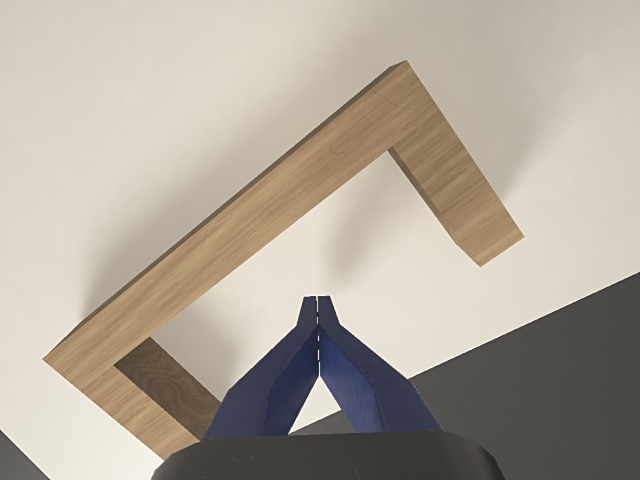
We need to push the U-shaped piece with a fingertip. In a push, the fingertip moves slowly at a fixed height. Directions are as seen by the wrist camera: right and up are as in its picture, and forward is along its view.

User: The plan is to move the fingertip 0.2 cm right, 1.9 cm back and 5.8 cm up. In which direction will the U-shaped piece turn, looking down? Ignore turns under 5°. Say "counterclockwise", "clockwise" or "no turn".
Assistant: counterclockwise

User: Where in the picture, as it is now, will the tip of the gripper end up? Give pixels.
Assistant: [324, 130]

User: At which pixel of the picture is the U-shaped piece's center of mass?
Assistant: [256, 260]

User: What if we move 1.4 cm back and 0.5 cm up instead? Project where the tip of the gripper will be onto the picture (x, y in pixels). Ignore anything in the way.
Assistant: [317, 314]

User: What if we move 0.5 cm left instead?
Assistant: [301, 320]
